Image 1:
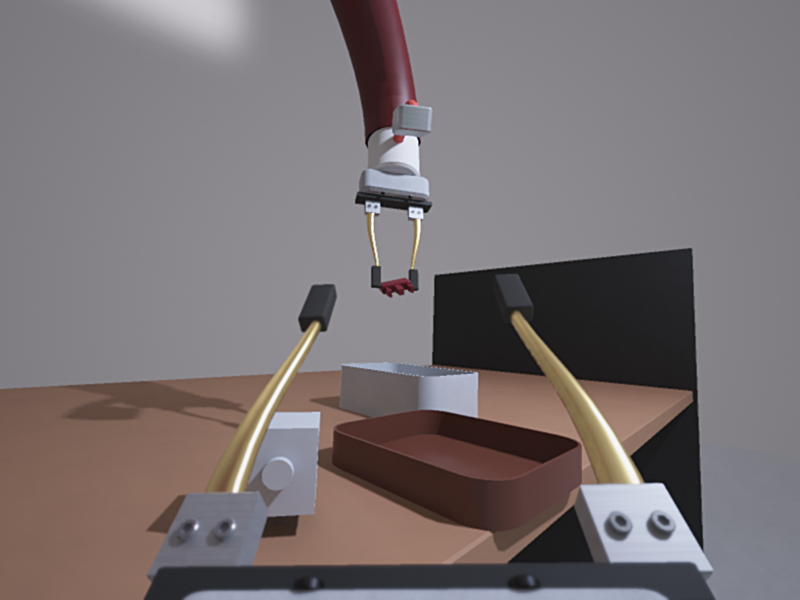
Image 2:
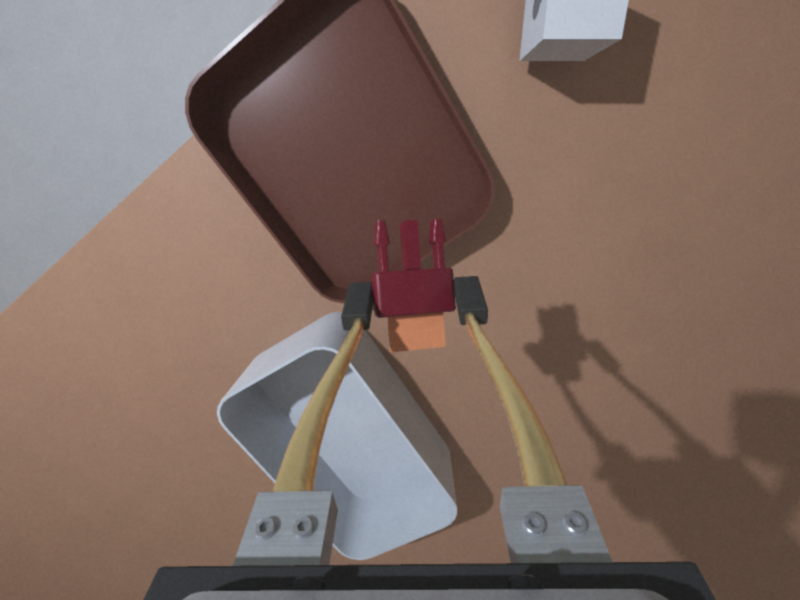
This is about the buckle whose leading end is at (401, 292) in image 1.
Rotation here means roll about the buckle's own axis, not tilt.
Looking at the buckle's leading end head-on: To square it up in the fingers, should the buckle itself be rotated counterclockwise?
No
